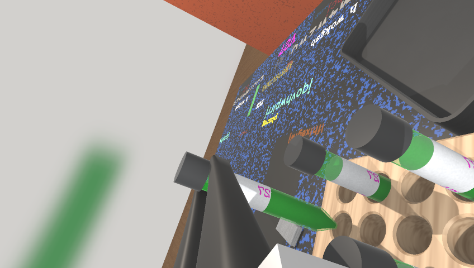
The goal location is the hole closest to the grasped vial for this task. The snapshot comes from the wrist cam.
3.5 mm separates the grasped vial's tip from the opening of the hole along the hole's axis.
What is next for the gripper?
It's lined up and straight, so push it straight in.
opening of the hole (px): (340, 226)
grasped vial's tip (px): (335, 225)
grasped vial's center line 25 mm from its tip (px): (294, 210)
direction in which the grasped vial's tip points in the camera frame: [0.89, 0.39, 0.23]
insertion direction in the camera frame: [0.89, 0.39, 0.23]
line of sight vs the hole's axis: 51 degrees
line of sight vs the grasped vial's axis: 52 degrees
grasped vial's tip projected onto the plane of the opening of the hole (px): (340, 228)
